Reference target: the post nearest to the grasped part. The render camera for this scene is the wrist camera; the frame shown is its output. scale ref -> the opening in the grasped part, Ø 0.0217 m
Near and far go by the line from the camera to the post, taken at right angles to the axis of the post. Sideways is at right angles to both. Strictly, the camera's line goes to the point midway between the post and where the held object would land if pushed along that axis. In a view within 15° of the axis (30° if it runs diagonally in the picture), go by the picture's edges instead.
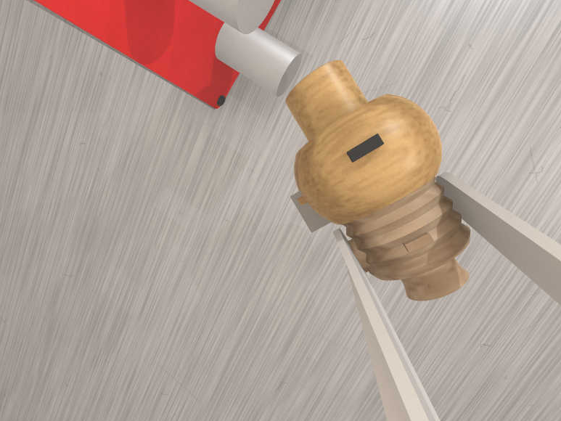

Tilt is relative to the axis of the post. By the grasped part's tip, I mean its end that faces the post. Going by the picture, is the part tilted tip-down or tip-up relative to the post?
tip-up

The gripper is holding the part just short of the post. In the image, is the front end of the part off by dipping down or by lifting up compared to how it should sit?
up

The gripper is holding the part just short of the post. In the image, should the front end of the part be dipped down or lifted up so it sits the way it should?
down

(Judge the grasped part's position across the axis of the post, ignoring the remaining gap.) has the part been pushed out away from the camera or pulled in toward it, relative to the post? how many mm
pulled in toward the camera, 16 mm

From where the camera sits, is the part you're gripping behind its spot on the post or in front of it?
In front

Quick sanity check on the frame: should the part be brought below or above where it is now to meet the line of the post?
Below

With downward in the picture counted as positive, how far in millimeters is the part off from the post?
-2 mm

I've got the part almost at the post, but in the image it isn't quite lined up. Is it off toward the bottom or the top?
top
